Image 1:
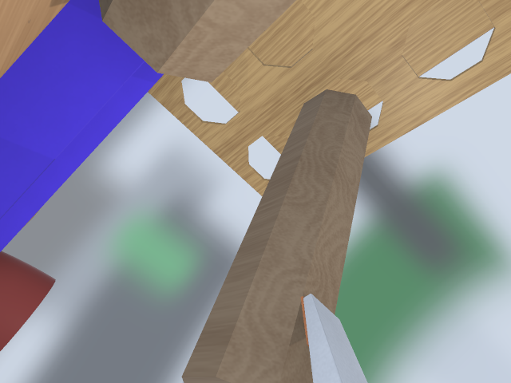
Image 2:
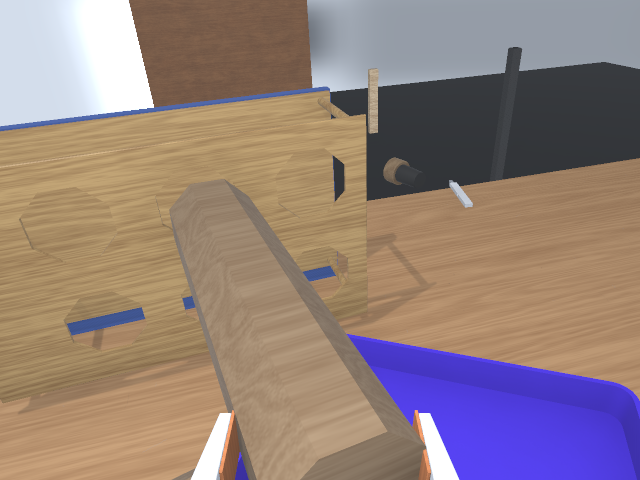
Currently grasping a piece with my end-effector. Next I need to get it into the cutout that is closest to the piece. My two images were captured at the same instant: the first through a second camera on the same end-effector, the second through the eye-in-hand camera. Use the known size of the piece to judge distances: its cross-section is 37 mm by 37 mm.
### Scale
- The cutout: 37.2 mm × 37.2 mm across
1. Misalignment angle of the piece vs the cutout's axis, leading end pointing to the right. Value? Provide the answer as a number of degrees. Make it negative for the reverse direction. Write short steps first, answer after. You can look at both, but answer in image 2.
Leading end at (212, 217)
50 mm back along its center line: (238, 271)
If it were straight, that would be at (224, 273)
The difference has a component of 14.8 px to the right
At about 2.65 px/mm, that's 14.8 / 2.65 = 5.6 mm
Its tail end leans asin(5.6 / 50) = 6° that way, so its leading end points to the left
Final answer: -6
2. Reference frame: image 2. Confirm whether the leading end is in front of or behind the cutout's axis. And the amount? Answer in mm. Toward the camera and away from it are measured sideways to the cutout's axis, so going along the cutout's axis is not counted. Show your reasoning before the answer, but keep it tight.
Image 2: leading end at (212, 217), cutout at (198, 204)
Image 1: leading end at (334, 121), cutout at (346, 110)
Let g be the gap along the axis, d the offset away from image 2's camera, and s the offset to the right in image 2
s ≈ 5.1 mm
In image 2 it looks 7.0 mm out along the axis: 0.41 g + 0.91 d - 0.02 s = 7.0
In image 1 it looks 6.2 mm out along the axis: 0.46 g - 0.66 d + 0.59 s = 6.2
Solving: g = 11.0 mm, d = 2.8 mm
Final answer: Behind, 2.8 mm
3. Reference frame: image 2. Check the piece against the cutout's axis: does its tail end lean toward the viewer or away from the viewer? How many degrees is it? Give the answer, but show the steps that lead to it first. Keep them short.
Leading end at (212, 217)
50 mm back along its center line: (238, 271)
If it were straight, that would be at (224, 273)
The difference has a component of 0.8 px away from the viewer
At about 2.16 px/mm, that's 0.8 / 2.16 = 0.4 mm
Its tail end leans asin(0.4 / 50) = 0° that way
Final answer: 0°
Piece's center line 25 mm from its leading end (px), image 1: (326, 148)
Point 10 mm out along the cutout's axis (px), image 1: (345, 119)
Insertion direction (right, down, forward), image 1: [0.23, -0.63, 0.74]
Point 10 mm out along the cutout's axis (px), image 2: (199, 212)
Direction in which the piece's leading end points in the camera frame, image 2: [-0.40, -0.45, 0.80]
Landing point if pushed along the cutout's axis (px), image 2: (209, 207)
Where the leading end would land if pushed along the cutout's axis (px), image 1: (336, 112)
